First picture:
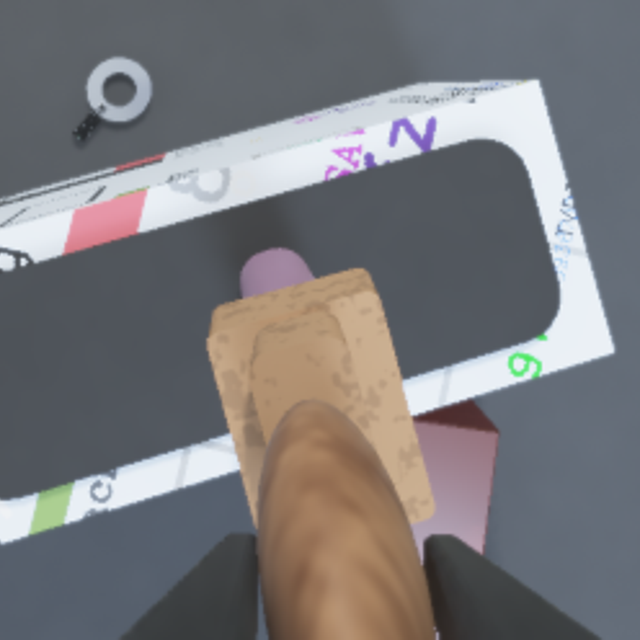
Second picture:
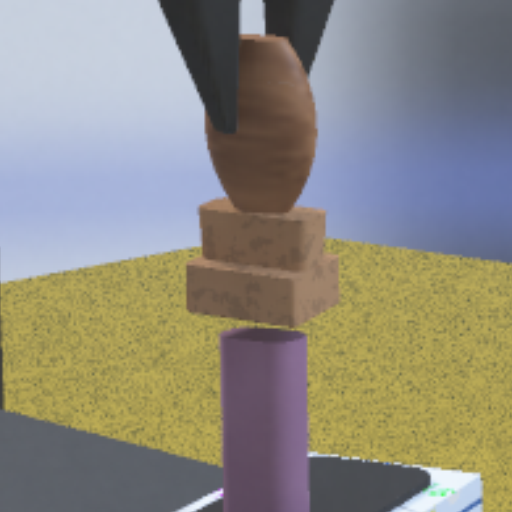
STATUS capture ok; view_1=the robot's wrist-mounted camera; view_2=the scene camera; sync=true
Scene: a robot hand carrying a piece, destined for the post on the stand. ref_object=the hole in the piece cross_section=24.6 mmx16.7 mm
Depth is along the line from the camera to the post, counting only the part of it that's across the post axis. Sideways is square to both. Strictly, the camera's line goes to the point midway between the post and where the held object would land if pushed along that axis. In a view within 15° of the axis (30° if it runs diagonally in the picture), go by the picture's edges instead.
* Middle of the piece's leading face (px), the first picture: (316, 390)
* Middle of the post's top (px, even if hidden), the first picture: (308, 374)
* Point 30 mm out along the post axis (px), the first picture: (335, 446)
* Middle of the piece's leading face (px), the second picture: (263, 307)
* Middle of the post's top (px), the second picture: (263, 334)
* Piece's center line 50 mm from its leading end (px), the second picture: (260, 116)
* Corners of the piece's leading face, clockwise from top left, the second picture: (184, 311), (234, 286), (342, 302), (295, 328)
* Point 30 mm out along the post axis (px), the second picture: (260, 219)
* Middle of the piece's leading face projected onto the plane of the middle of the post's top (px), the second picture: (264, 334)
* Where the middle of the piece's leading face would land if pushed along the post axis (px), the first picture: (310, 375)
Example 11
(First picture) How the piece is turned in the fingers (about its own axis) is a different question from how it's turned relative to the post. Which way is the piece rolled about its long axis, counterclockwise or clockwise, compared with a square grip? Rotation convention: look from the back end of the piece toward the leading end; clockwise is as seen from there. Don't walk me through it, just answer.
Counterclockwise
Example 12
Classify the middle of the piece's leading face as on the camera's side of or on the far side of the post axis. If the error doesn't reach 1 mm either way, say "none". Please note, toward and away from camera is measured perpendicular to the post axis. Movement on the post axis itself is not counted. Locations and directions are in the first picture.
none
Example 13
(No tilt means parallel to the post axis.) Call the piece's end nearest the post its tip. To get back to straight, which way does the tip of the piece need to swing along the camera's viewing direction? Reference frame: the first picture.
Away from the camera
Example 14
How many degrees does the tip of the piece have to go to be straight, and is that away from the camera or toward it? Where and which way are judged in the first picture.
2.4°, away from the camera
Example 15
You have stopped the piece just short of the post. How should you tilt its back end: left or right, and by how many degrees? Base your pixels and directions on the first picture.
Right, 5.1°
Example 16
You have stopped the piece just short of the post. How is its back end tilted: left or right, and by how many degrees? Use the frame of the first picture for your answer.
Left, 5.1°
